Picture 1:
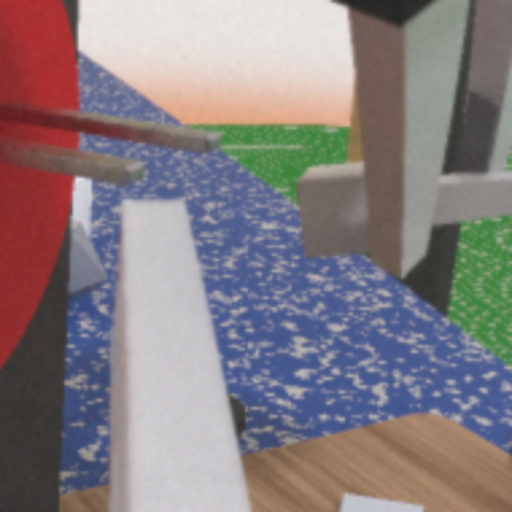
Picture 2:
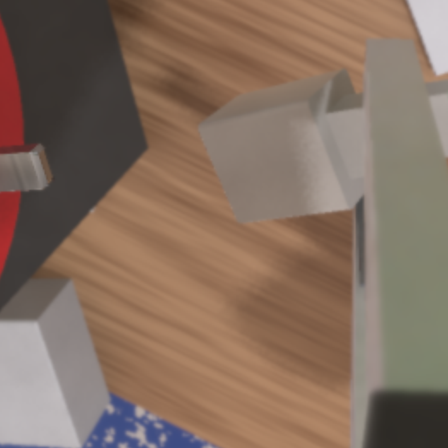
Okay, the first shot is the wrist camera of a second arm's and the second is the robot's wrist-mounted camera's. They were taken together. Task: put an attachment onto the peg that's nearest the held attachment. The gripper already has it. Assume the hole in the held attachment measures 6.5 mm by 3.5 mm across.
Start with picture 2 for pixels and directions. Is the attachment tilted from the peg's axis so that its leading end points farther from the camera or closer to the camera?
Farther
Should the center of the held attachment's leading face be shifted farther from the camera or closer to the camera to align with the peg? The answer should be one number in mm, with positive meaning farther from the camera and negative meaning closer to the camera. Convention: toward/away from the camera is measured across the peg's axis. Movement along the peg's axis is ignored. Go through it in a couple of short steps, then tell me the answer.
Picture 2: leading end at [238, 157], peg at [45, 166]
Picture 1: leading end at [307, 211], peg at [137, 174]
Let g be the gap along the axis, d the offset away from picture 2's camera, and s the offset downward in picture 2
s ≈ 0.7 mm
In picture 2 it looks 24.8 mm out along the axis: 0.82 g + 0.57 d = 24.8
In picture 1 it looks 0.9 mm across the axis (down is positive): 0.99 d - 0.16 s = 0.9
Solving: g = 29.5 mm, d = 1.0 mm
=> -1.0
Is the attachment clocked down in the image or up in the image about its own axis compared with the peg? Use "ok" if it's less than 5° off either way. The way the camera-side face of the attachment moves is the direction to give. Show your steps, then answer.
Across its leading end, its midline runs from [218, 109] to [258, 205]
Matched to the peg, that would run from [217, 109] to [259, 203]
So it's rolled about 2° up in the image
=> ok
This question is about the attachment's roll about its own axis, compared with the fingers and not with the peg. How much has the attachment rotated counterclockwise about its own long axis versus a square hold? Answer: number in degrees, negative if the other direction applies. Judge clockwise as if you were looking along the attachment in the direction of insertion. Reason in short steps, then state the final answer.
Across its leading end, its midline runs from [218, 109] to [258, 205]
Square in the fingers, that would run from [209, 120] to [266, 192]
So it's rolled about 21° clockwise
=> -21
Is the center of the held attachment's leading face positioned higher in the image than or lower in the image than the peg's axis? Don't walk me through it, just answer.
Lower
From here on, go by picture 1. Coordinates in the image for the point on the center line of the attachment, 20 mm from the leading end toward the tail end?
[440, 199]
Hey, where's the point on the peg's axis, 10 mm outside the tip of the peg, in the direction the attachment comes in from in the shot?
[193, 184]
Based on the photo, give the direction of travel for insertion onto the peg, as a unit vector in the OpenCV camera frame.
[-0.82, -0.18, 0.55]
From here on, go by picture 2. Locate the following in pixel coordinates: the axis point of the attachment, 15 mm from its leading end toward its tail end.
[333, 139]
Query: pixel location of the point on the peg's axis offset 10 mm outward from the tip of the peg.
[106, 161]
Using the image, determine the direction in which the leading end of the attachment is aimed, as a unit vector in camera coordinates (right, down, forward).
[-0.81, 0.19, 0.56]
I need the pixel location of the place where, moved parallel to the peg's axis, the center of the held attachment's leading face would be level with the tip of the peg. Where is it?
[49, 170]
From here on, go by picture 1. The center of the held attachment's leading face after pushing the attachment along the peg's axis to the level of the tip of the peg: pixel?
[134, 179]
